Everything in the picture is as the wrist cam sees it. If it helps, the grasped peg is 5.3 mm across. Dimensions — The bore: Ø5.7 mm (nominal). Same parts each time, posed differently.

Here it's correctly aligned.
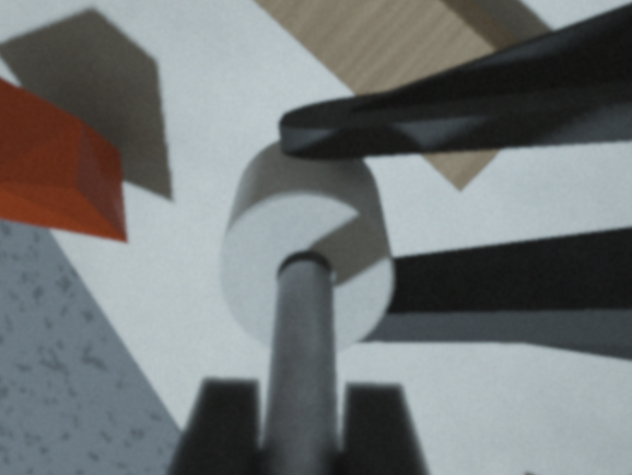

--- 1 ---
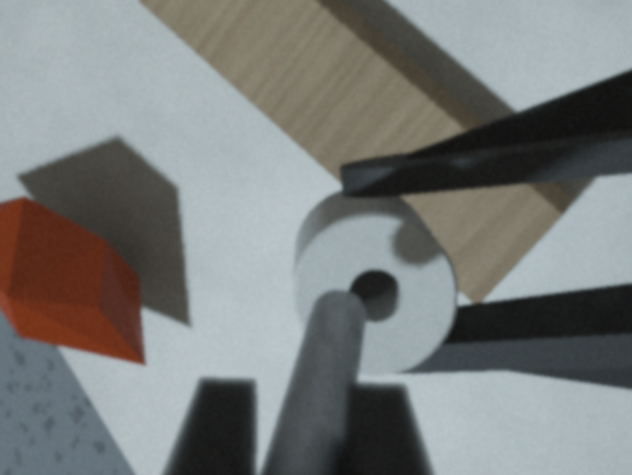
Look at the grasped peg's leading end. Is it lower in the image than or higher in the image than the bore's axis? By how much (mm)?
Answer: higher, 0.1 mm

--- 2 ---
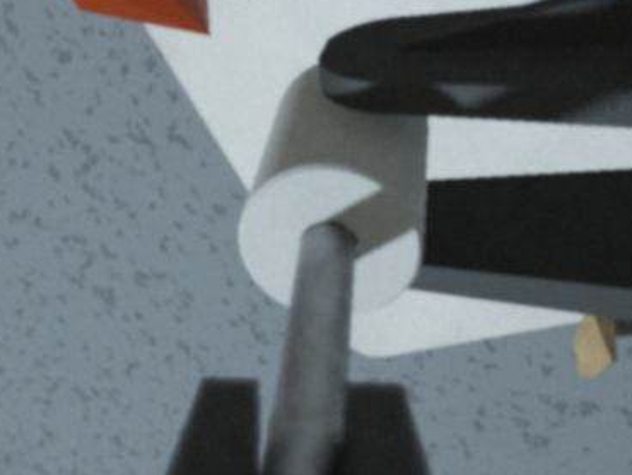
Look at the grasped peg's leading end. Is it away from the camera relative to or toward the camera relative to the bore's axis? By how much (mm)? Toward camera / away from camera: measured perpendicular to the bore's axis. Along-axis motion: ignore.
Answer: 0.0 mm
